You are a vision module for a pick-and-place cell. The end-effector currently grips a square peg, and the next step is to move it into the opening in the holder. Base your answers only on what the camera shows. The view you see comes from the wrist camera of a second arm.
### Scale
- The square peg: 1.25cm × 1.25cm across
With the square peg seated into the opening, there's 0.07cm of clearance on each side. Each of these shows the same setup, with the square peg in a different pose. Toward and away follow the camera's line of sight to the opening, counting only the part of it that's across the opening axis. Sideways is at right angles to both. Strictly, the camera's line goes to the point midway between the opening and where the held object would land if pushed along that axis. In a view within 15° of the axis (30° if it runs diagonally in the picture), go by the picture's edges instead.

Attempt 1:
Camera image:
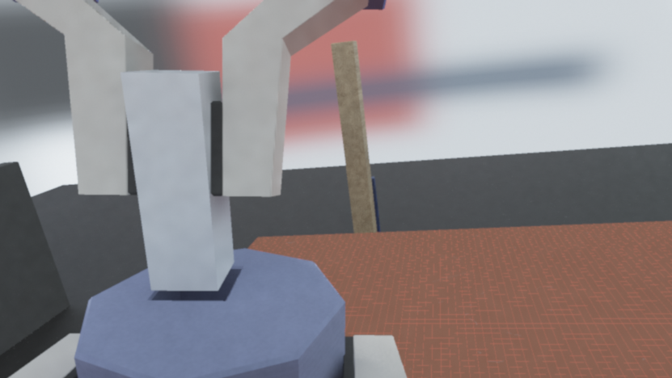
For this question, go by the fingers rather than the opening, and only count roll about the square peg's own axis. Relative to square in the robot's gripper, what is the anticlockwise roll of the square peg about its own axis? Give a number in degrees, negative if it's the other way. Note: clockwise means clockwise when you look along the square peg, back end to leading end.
0
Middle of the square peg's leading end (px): (195, 275)

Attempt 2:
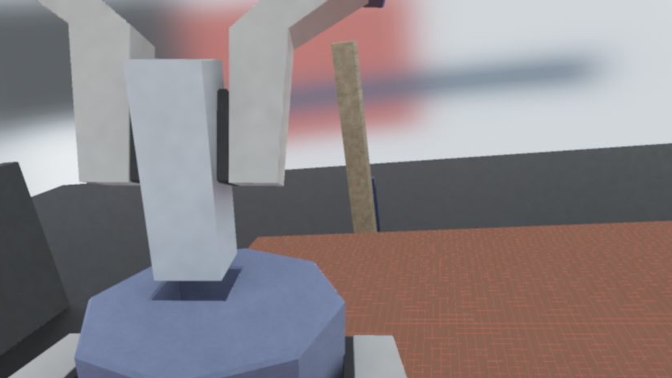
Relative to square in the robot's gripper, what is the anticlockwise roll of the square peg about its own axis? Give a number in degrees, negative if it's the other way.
-2
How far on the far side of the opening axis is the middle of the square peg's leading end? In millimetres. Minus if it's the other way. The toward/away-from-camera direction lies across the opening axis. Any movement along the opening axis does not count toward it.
+0.1
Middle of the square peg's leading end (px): (198, 265)

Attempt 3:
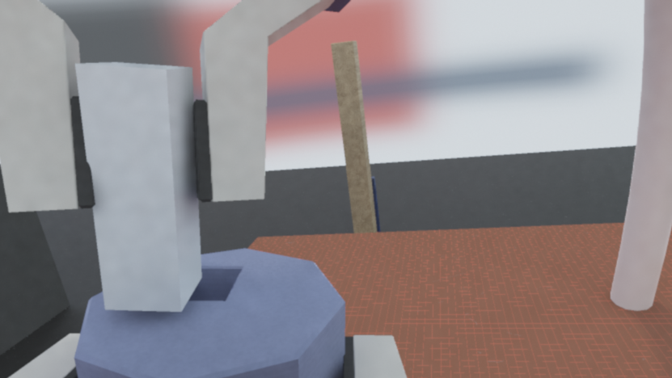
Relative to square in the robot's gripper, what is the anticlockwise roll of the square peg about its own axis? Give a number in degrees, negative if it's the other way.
-19
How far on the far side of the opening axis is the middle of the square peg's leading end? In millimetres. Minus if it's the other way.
-6.7
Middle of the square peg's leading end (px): (157, 292)

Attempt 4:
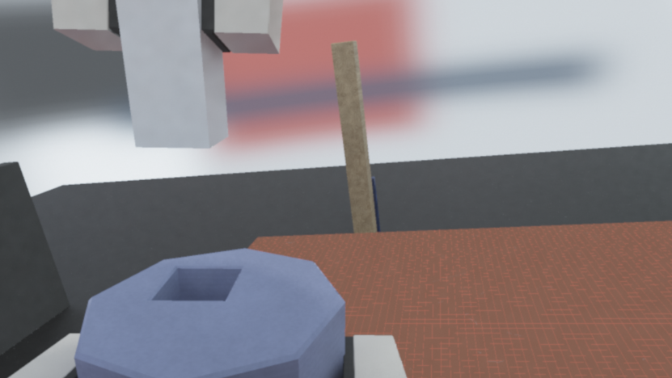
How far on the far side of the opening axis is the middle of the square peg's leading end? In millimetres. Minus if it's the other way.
0.0
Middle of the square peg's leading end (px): (185, 141)

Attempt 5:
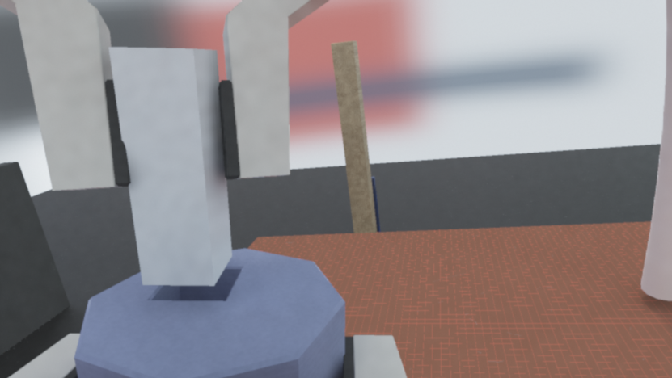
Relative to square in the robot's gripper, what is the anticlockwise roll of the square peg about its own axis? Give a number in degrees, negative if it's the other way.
-19
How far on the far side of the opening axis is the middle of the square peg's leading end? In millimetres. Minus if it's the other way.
-4.7
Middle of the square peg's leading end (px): (190, 269)

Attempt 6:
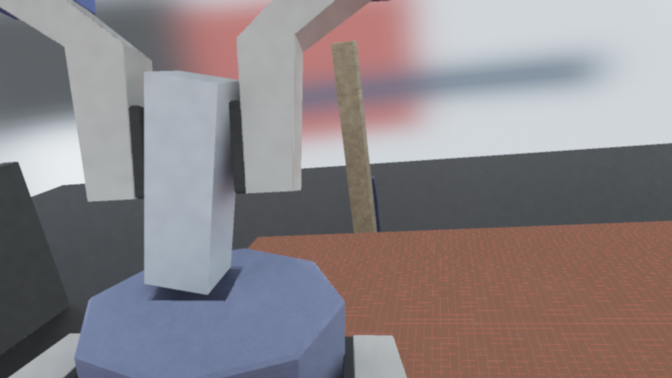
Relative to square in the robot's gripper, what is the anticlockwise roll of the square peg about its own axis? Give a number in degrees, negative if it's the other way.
-6
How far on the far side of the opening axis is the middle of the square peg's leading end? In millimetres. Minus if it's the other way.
+1.9
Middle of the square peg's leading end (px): (190, 274)

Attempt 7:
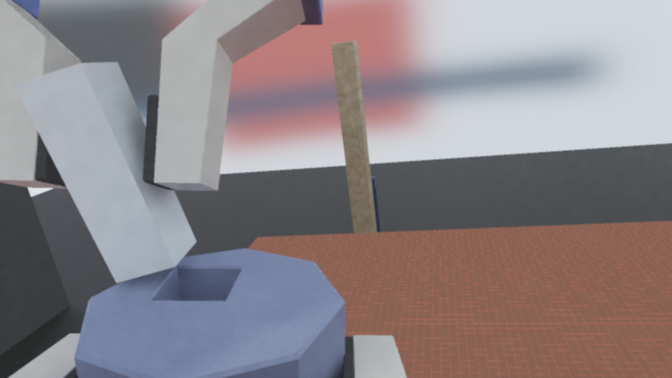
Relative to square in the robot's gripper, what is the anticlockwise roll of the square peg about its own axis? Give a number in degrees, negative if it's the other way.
0
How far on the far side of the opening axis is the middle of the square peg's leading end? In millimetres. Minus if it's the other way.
+7.4
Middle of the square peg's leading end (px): (158, 261)

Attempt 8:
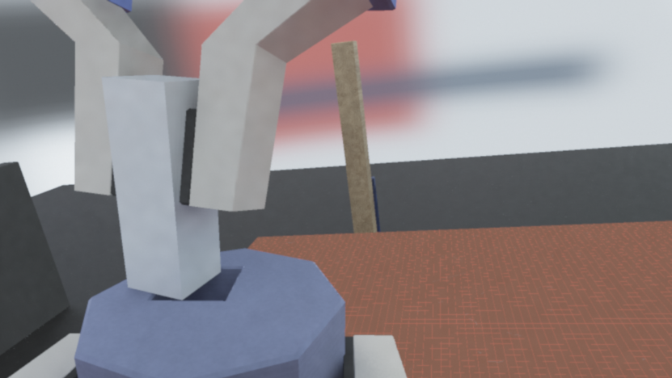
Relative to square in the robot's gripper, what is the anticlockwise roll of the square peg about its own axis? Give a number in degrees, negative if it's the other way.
0
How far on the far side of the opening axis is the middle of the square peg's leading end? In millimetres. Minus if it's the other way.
+2.1
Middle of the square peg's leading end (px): (176, 279)
